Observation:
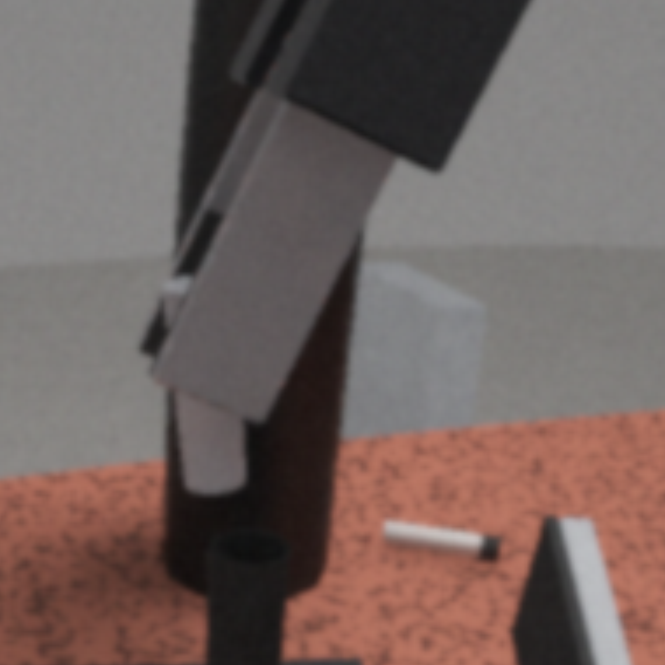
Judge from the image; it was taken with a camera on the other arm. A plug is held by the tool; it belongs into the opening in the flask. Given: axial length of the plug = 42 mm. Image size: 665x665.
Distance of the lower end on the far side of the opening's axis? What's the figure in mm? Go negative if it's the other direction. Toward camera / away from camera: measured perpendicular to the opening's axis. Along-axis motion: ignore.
12.4
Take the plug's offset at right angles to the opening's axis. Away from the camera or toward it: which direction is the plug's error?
Away from the camera.
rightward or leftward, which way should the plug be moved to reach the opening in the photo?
rightward
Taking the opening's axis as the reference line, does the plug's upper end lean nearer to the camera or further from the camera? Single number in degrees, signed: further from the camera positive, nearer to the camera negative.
0
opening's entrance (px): [250, 546]
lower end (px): [215, 480]
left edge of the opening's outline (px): [215, 545]
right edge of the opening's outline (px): [284, 548]
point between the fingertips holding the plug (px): [196, 383]
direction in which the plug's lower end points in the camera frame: [0.07, 0.87, 0.49]
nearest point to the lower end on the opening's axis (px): [252, 508]
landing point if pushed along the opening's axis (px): [213, 517]
